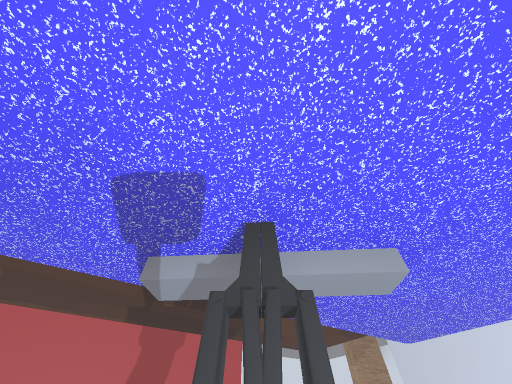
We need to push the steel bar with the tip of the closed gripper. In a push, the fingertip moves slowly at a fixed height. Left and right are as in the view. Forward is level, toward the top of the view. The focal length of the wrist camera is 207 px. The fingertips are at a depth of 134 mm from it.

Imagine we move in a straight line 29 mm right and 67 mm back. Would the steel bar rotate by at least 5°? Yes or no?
Yes

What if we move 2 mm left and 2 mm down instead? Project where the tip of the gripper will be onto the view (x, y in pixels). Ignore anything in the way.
(257, 228)

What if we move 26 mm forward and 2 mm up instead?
(260, 204)
